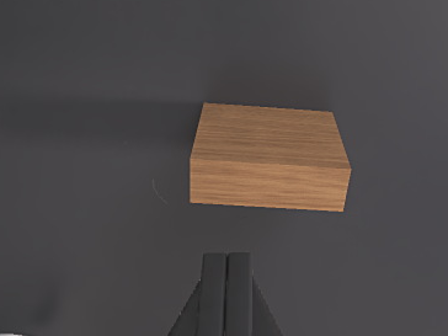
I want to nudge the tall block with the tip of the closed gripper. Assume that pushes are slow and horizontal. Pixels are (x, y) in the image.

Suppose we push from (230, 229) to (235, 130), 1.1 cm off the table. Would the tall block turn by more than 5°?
Yes
